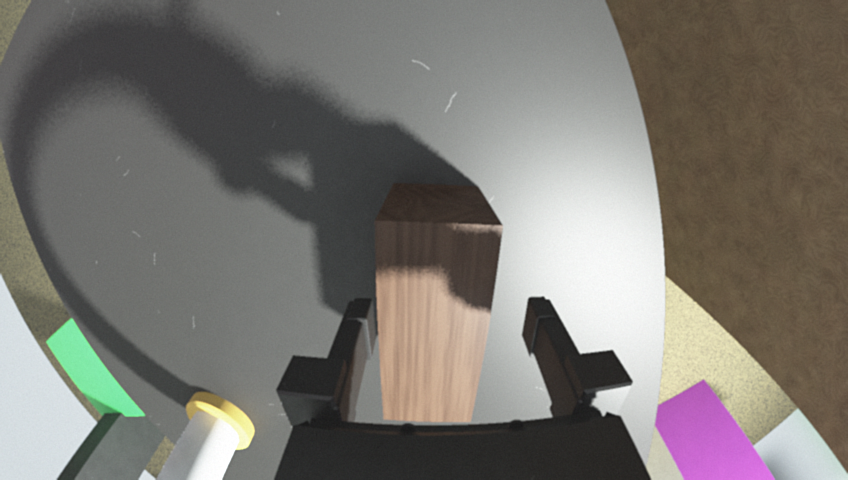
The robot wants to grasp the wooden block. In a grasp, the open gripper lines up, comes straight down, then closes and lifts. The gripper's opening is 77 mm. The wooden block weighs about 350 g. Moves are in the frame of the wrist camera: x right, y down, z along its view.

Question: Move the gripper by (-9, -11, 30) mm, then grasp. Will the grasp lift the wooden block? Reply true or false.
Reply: true

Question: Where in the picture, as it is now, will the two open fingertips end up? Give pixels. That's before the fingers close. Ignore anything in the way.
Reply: (367, 288) and (496, 287)

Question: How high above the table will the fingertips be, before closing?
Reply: 42 mm
